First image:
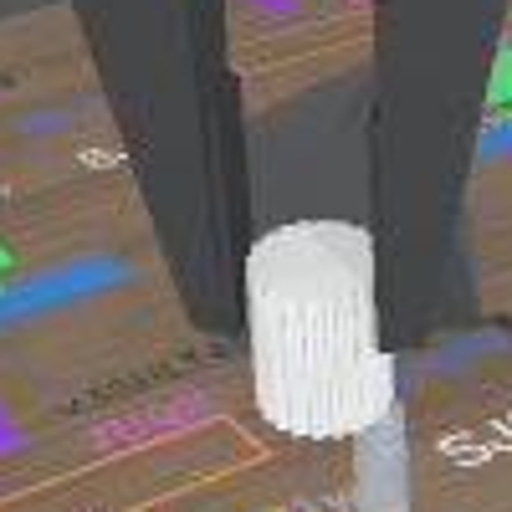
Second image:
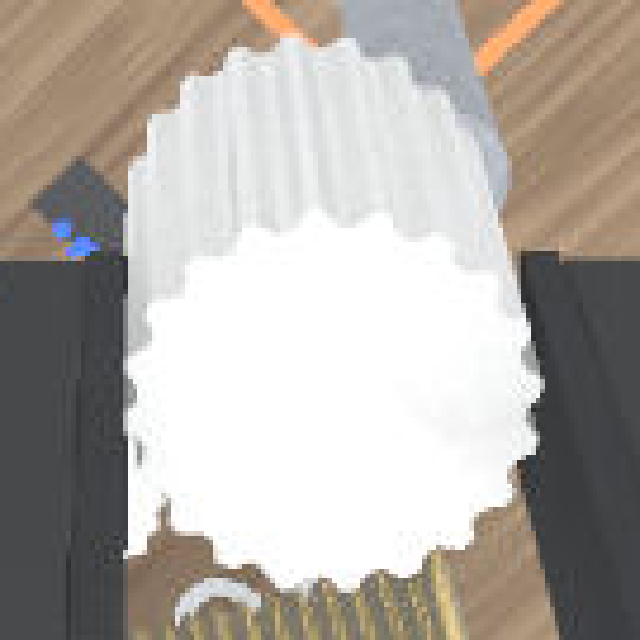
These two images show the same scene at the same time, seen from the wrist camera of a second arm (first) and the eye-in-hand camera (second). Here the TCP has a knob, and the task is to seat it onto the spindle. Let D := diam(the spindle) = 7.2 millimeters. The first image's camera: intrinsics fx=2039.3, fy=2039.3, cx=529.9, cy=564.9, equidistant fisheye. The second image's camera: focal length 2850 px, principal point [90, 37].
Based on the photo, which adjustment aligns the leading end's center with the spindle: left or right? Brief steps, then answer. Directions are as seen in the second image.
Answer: Leading end at [305, 203], spindle at [441, 185]
Gap along the axis ≈ 1.0 mm
Pushed straight on, it lands at [305, 198]
Its miss has a component of 136.6 px left
Scale that way ≈ 19.71 px/mm
Offset = 136.6 / 19.71 = 6.9 mm
Answer: right

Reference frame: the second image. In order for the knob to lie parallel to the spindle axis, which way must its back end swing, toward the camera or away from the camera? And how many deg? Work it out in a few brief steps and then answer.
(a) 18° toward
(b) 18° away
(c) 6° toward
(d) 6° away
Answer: Leading end at [305, 203]
20 mm back along its center line: [328, 380]
If it were straight, that would be at [317, 340]
The difference has a component of 42.6 px away from the camera
At about 21.47 px/mm, that's 42.6 / 21.47 = 2.0 mm
Its back end leans asin(2.0 / 20) = 6° that way, so its leading end points toward the camera
Answer: c
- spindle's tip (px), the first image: [377, 402]
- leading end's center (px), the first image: [325, 395]
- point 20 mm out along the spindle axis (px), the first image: [370, 273]
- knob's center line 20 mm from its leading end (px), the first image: [316, 274]
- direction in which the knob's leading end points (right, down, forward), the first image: [-0.01, 0.72, 0.69]
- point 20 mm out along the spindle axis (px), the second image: [474, 317]
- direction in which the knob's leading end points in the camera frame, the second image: [0.02, -0.33, 0.94]
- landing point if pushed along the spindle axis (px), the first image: [325, 402]
